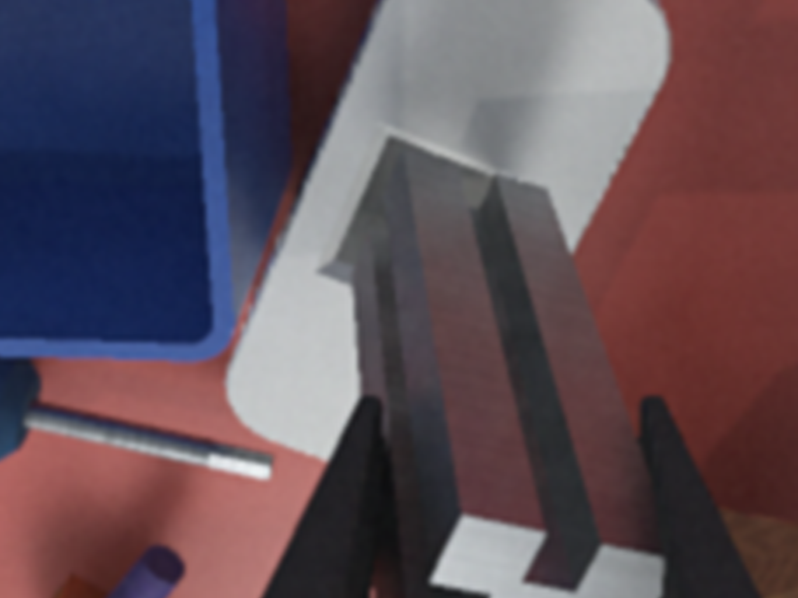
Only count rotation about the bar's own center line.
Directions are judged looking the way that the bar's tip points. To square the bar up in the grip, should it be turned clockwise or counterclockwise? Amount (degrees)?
22° counterclockwise
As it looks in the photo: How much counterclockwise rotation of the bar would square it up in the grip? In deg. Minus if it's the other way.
22
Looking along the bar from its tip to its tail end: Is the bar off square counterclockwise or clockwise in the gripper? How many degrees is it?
22° counterclockwise
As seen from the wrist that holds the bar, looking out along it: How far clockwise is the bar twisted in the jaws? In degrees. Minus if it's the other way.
22
